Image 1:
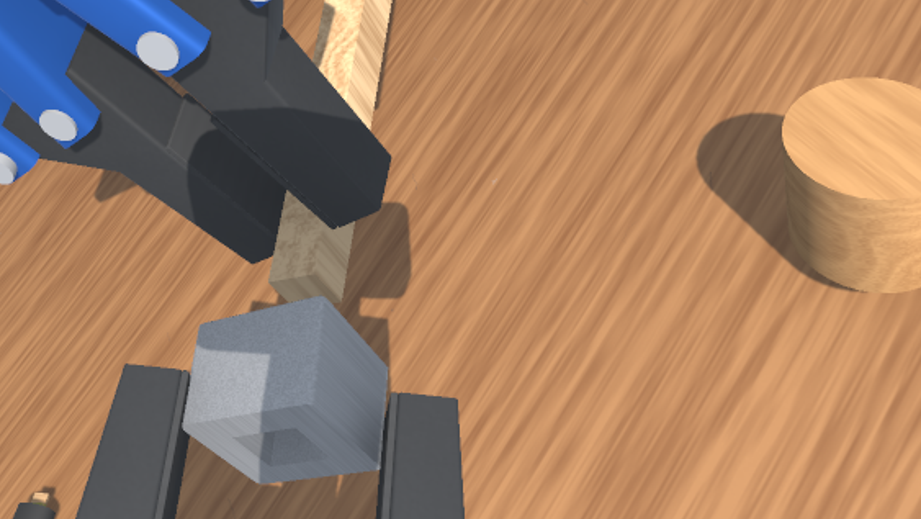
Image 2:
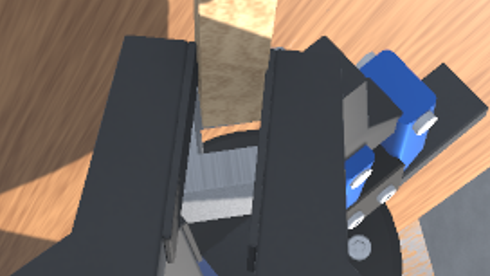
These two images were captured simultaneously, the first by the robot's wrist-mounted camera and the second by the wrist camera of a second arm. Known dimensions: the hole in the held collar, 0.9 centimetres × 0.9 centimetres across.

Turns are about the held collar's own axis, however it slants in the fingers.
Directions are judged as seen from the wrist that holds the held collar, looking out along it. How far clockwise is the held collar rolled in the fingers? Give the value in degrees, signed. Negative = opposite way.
-31

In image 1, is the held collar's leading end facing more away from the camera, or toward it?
away

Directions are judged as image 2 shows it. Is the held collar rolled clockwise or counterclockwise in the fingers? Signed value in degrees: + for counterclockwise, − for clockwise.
-31

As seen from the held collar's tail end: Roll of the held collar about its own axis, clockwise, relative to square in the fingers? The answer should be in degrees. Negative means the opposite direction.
-31
